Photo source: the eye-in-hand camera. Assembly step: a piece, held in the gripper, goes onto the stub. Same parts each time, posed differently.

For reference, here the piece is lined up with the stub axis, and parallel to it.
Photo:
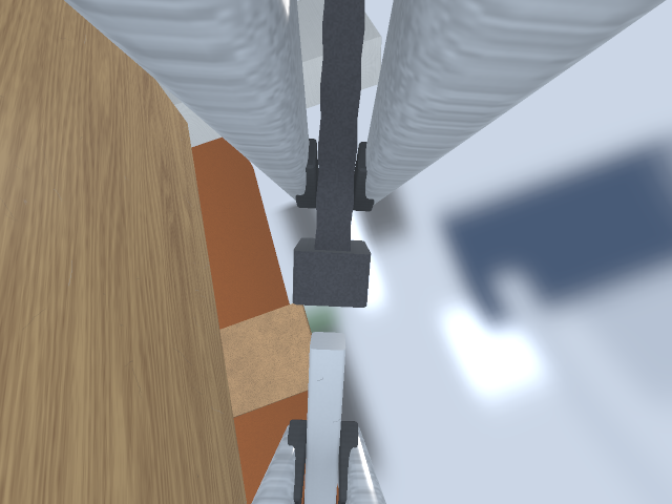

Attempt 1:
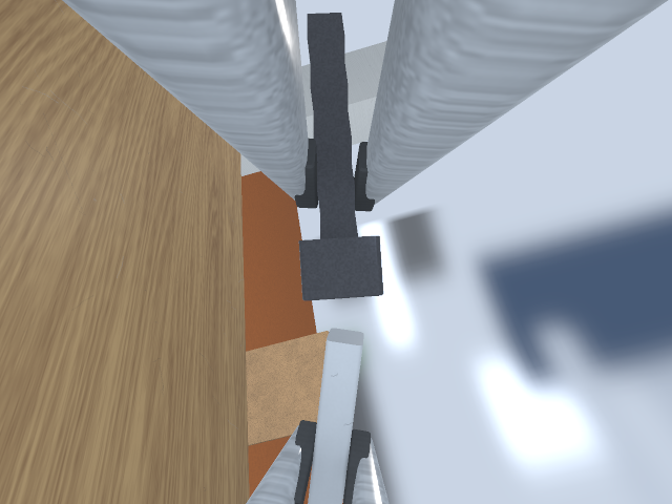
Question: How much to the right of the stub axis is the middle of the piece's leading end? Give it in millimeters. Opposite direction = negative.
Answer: -2.4
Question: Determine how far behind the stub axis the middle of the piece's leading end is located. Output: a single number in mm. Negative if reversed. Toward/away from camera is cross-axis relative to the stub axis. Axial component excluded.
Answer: -6.1
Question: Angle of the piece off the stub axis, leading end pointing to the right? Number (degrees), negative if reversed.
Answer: 11

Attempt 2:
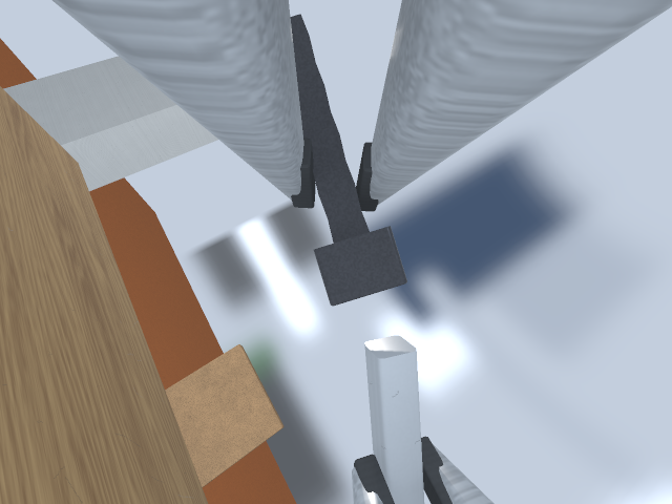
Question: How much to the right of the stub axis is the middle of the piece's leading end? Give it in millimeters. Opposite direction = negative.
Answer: -4.9
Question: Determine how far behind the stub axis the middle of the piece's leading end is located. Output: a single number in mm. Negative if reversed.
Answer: 6.8
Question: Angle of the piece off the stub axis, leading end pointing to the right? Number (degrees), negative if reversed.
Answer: 13

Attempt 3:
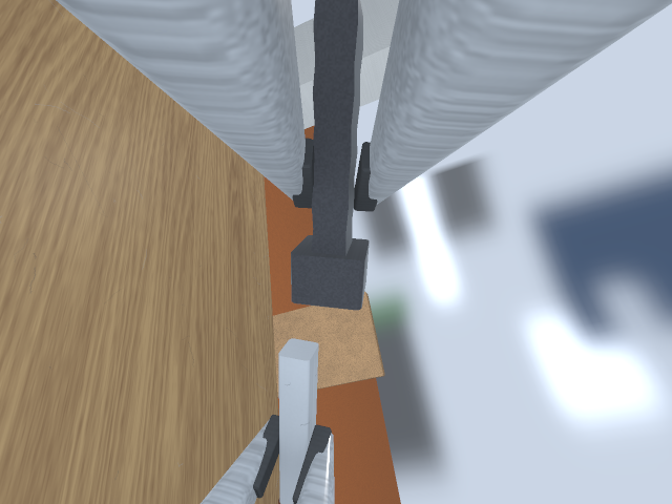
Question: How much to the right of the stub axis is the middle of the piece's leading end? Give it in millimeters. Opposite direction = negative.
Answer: 9.3
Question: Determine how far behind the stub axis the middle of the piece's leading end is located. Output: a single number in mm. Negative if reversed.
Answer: -1.0
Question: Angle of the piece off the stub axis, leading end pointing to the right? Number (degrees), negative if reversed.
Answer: 1

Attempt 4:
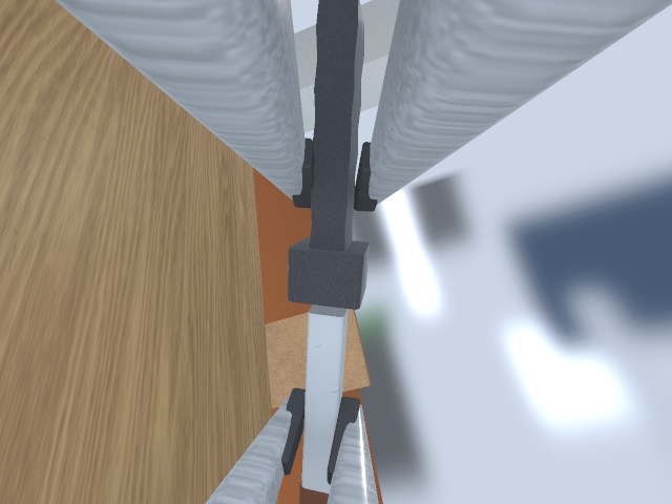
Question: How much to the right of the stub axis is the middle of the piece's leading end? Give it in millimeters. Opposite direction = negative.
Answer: 0.0
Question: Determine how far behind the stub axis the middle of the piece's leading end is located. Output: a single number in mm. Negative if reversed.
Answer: -0.2
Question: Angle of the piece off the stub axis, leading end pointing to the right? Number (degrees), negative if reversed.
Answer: 0

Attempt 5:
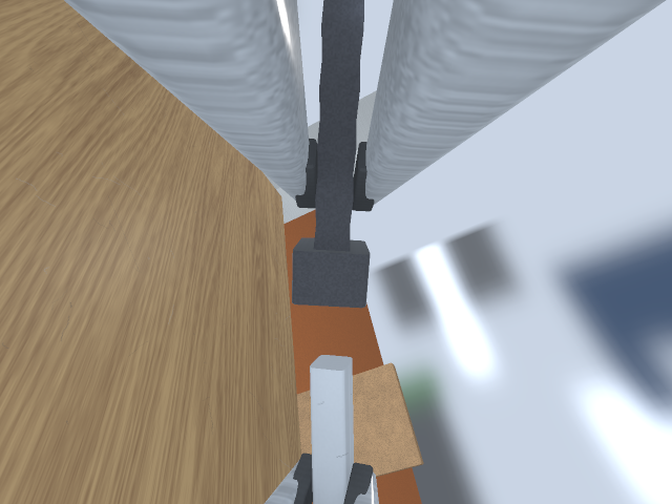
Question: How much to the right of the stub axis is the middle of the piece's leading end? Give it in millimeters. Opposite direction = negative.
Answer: 0.0
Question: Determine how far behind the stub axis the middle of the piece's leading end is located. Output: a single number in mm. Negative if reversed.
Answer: -0.1
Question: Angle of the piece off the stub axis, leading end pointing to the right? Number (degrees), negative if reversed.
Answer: -4

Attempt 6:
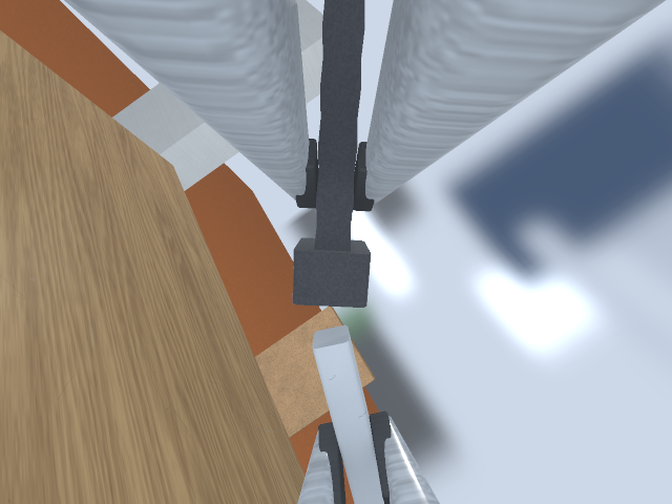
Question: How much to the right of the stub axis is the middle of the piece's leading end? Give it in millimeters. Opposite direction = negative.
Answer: 2.8
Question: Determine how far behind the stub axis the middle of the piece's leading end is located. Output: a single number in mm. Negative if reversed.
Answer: 3.2
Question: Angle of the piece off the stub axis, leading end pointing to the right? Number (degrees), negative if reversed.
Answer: -16

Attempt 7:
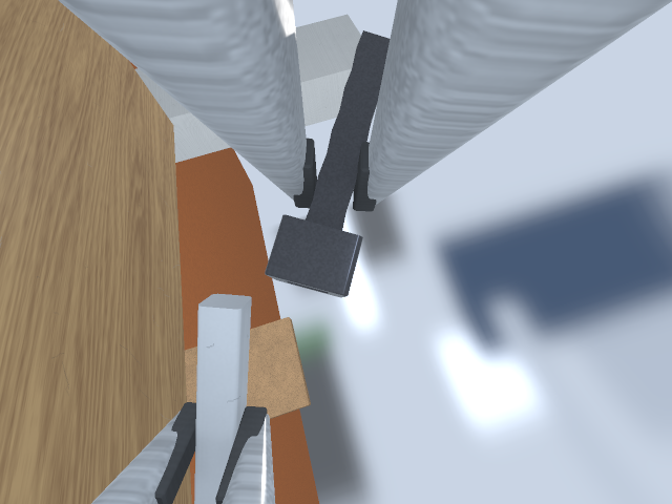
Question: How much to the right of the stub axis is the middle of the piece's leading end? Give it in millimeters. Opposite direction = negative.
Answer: 19.4
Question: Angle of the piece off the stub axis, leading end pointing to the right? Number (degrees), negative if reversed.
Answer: -14
